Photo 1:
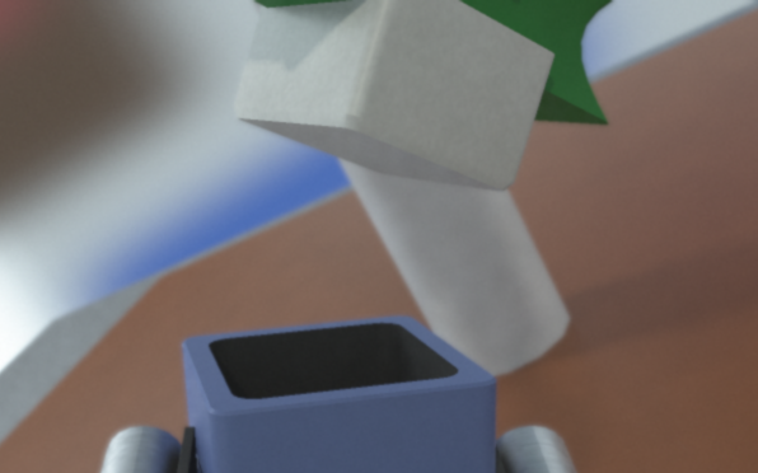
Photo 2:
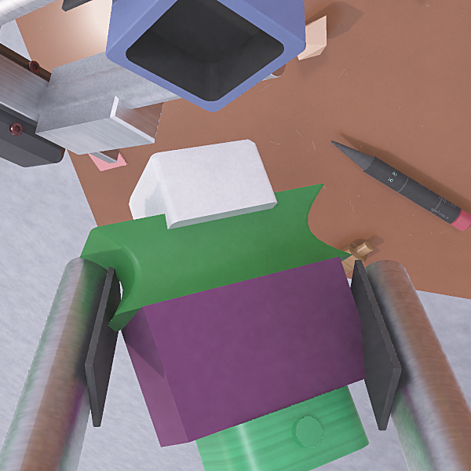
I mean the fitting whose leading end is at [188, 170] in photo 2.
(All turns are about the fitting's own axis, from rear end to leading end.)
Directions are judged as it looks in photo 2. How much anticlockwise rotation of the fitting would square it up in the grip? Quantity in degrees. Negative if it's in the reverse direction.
19.1
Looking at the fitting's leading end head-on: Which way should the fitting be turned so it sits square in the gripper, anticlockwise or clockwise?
clockwise
